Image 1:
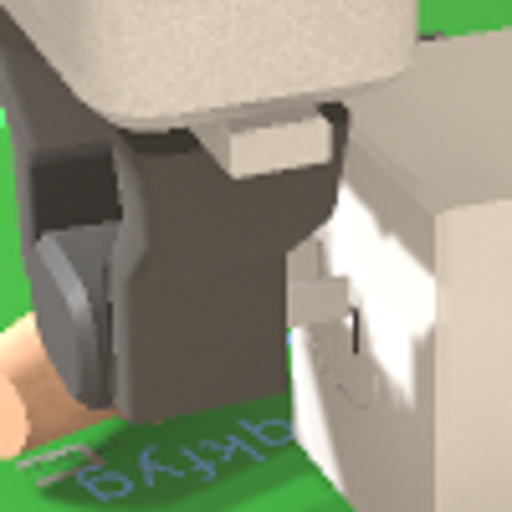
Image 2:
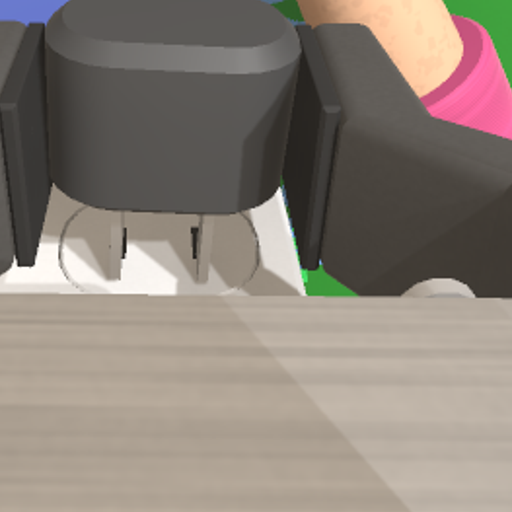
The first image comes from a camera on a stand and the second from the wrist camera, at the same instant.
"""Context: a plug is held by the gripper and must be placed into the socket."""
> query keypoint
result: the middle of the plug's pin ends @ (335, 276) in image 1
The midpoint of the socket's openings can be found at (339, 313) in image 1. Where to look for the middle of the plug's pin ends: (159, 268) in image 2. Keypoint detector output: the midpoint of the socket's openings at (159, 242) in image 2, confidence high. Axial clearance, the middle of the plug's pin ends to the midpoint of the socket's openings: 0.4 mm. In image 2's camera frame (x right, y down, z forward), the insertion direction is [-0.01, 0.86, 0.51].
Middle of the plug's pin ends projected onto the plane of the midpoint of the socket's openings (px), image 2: (159, 270)

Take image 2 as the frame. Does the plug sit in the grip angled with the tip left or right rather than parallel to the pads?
Left
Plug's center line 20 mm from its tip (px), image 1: (202, 298)

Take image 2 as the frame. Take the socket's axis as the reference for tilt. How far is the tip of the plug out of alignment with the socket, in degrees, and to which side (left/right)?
2.5 degrees, left
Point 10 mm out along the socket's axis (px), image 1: (274, 326)

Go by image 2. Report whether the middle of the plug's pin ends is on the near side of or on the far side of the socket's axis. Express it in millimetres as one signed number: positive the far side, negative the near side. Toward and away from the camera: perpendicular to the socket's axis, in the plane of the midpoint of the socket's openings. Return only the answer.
-6.1
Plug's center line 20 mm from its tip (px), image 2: (165, 158)
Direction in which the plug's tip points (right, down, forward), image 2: [-0.05, 0.86, 0.51]
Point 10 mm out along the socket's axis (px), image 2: (159, 191)
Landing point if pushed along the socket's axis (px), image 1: (338, 276)
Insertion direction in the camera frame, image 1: [0.88, -0.16, 0.44]

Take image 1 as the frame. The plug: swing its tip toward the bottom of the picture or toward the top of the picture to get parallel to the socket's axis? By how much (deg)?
1.2° up

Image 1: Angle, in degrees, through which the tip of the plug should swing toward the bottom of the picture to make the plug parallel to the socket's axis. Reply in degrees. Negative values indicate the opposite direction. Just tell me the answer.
-1.2
